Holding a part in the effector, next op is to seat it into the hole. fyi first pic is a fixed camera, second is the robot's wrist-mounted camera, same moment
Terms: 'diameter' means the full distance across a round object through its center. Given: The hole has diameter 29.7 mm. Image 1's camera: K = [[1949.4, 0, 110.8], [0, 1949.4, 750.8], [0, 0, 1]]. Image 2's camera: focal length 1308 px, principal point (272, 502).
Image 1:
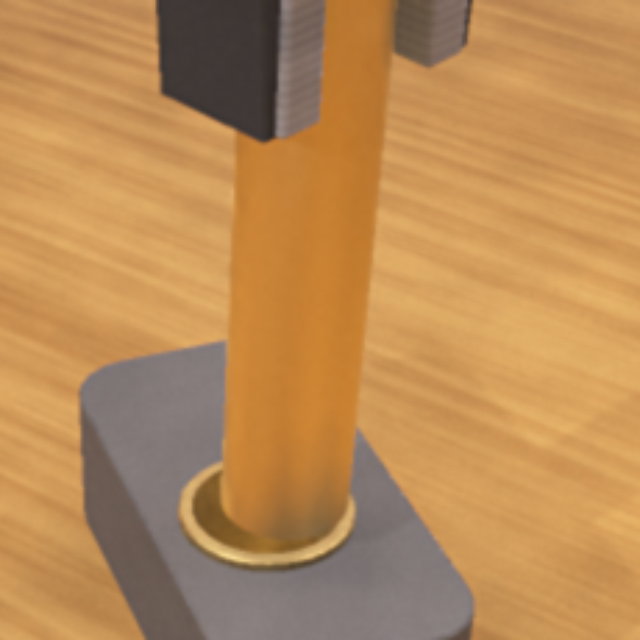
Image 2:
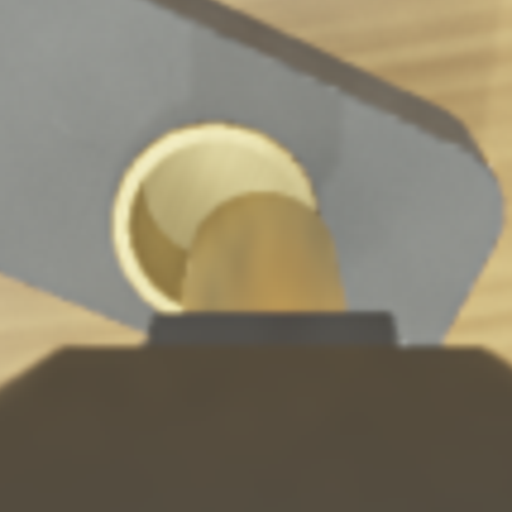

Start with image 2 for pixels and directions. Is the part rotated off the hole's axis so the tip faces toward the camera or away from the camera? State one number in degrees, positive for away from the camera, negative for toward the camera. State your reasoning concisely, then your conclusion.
Tip at (262, 264)
10 mm back along its center line: (263, 284)
If it were straight, that would be at (262, 285)
The difference has a component of 0.5 px toward the camera
At about 6.15 px/mm, that's 0.5 / 6.15 = 0.1 mm
Its back end leans asin(0.1 / 10) = 1° that way, so its tip points away from the camera
Answer: +1

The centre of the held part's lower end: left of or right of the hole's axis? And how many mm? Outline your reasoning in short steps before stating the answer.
Tip at (262, 264), hole at (216, 230)
Gap along the axis ≈ 7.7 mm
Pushed straight in, it lands at (262, 249)
Its miss has a component of 47.8 px right
Scale that way ≈ 5.99 px/mm
Offset = 47.8 / 5.99 = 8.0 mm
Answer: 8.0 mm right

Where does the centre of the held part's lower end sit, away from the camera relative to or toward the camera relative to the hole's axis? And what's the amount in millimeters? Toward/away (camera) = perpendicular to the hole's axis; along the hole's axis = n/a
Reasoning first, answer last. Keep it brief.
Image 2: tip at (262, 264), hole at (216, 230)
Image 1: tip at (284, 499), hole at (267, 506)
Let g be the gap along the axis, d the offset away from image 2's camera, and s the offset to the right in image 2
s ≈ 8.0 mm
In image 2 it looks 4.4 mm out along the axis: 0.29 g + 0.95 d - 0.06 s = 4.4
In image 1 it looks 1.3 mm out along the axis: 0.79 g - 0.41 d - 0.46 s = 1.3
Solving: g = 7.7 mm, d = 2.8 mm
Answer: 2.8 mm away

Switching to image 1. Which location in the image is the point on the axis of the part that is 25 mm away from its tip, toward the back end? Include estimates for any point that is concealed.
(292, 390)

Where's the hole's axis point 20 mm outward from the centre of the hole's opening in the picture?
(270, 421)

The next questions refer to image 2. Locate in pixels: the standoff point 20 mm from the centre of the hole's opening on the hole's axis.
(211, 269)

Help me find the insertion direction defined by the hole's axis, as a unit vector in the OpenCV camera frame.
[0.00, -0.48, 0.88]

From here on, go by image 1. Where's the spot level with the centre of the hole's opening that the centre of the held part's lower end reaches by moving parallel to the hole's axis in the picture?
(283, 531)
